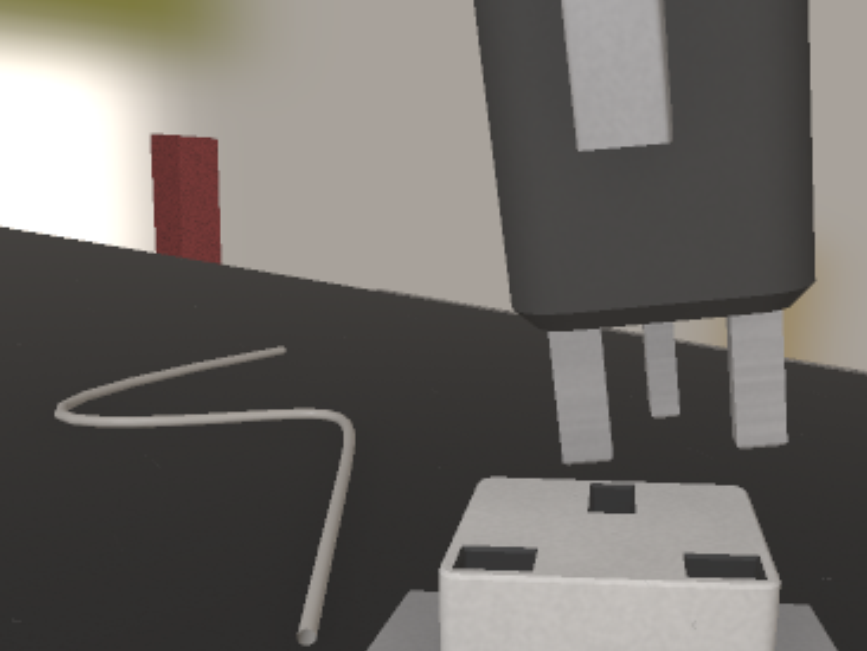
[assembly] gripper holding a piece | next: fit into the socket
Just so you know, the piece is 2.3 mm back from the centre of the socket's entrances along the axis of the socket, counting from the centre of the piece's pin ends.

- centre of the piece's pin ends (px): (668, 426)
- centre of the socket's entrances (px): (611, 523)
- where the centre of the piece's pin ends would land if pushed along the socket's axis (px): (667, 442)
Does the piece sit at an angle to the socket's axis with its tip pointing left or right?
right
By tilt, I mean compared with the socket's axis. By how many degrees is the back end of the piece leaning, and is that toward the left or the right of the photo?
6.8°, toward the left.
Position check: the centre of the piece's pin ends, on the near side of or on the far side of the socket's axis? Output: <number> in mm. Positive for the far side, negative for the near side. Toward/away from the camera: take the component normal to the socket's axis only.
30
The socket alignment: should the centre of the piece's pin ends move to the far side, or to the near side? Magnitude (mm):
near side, 30 mm
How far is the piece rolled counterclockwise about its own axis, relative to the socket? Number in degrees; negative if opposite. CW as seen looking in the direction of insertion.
1.8
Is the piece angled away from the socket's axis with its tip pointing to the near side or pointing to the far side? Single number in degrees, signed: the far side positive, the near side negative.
3.0
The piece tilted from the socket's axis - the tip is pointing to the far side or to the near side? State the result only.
far side
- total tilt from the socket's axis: 7.4°
